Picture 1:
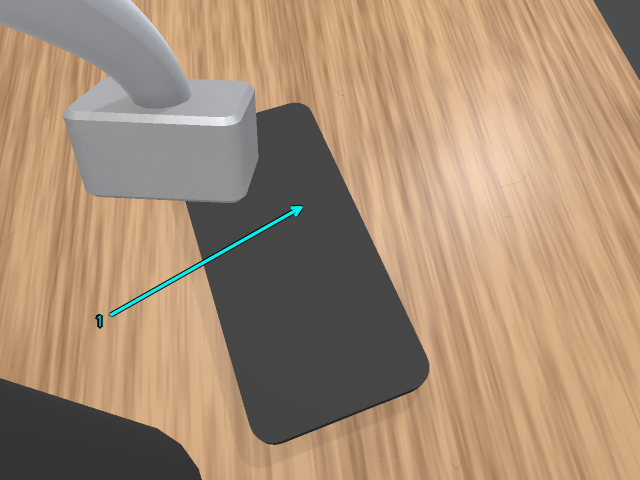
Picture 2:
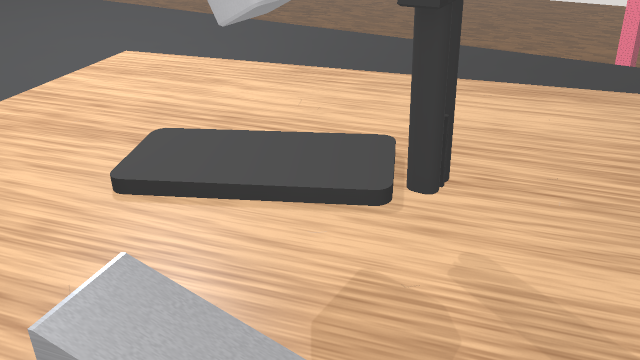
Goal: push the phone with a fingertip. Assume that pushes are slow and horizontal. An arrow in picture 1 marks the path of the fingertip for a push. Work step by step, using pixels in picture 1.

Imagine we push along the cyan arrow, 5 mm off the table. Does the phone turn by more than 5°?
Center of mass: (286, 248)
Path: (111, 314) to (300, 207)
Looking along the push, its line passes 15 mm left of the center of mass.
Pushing on the left turns it clockwise.
Answer: Yes.
